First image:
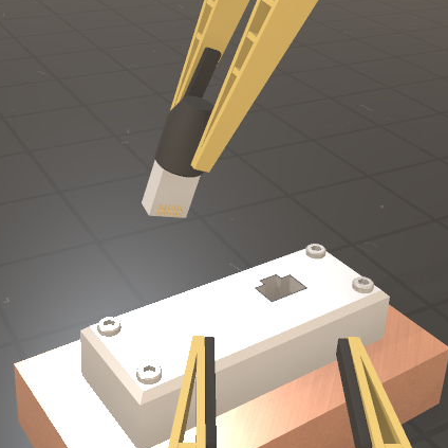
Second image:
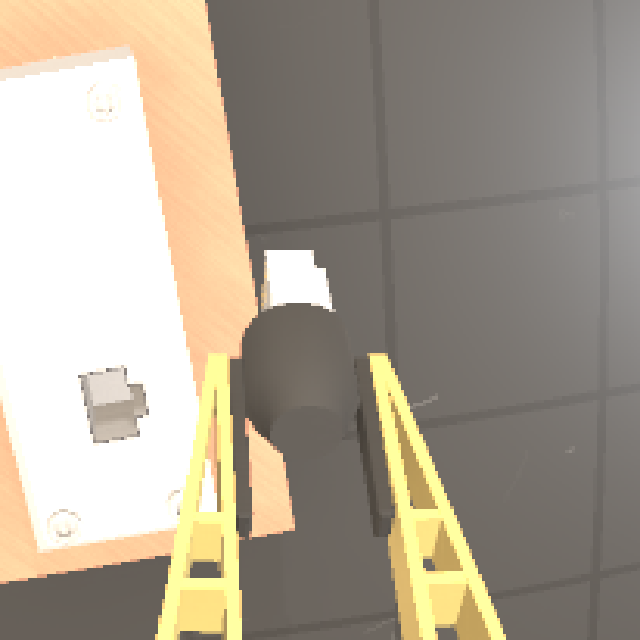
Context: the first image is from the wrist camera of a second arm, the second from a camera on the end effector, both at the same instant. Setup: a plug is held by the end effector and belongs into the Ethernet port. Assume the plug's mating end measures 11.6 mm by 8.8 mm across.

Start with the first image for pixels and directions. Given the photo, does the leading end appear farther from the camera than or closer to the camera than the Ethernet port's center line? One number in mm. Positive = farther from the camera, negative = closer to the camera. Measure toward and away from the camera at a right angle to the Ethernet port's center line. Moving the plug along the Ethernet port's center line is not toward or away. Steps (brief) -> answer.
The first image: leading end at (163, 211), Ethernet port at (281, 288)
The second image: leading end at (286, 282), Ethernet port at (109, 405)
Let g be the gap along the axis, d the offset away from the first image's camera, and s the offset to the right in the first image
s ≈ -34.3 mm
In the first image it looks 17.8 mm out along the axis: 0.82 g + 0.57 d + 0.05 s = 17.8
In the second image it looks 26.7 mm across the axis (right is positive): 0.88 d - 0.48 s = 26.7
Solving: g = 15.7 mm, d = 11.6 mm
Final answer: 11.6

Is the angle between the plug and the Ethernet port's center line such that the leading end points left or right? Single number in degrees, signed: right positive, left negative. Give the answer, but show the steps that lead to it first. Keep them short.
Leading end at (163, 211)
30 mm back along its center line: (194, 116)
If it were straight, that would be at (165, 113)
The difference has a component of 29.0 px right
At about 3.7 px/mm, that's 29.0 / 3.7 = 7.8 mm
Its back end leans asin(7.8 / 30) = 15° that way, so its leading end points left
Final answer: -15

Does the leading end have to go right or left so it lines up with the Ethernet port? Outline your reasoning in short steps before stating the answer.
Leading end at (163, 211), Ethernet port at (281, 288)
Gap along the axis ≈ 15.9 mm
Pushed straight in, it lands at (162, 258)
Its miss has a component of 119.7 px left
Scale that way ≈ 3.49 px/mm
Offset = 119.7 / 3.49 = 34.3 mm
Final answer: right

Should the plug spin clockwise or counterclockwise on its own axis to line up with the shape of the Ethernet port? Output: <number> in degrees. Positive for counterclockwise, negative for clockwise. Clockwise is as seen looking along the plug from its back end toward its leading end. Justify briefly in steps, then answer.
Across its leading end, its midline runs from (144, 209) to (181, 212)
Matched to the Ethernet port, that would run from (146, 212) to (180, 210)
So it's rolled about 11° clockwise
Final answer: 11

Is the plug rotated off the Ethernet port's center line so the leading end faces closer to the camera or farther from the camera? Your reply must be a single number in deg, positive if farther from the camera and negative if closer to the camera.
-3

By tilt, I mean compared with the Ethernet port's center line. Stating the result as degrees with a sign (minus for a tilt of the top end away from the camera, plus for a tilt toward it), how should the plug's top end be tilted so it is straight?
+3°
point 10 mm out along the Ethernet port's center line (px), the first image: (283, 257)
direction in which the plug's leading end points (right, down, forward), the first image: [-0.31, 0.89, 0.35]
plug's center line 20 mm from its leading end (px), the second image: (297, 364)
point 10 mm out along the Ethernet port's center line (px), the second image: (111, 431)
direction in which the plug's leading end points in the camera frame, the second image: [-0.03, -0.37, 0.93]
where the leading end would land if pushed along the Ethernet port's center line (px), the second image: (269, 251)

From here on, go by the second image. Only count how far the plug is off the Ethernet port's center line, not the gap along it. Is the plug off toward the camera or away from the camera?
toward the camera

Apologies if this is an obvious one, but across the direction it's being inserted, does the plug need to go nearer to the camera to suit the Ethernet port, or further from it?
further

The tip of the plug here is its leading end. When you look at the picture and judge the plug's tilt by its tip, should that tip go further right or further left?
The tip should go further left.

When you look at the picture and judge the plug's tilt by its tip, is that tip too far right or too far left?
The tip is too far right.
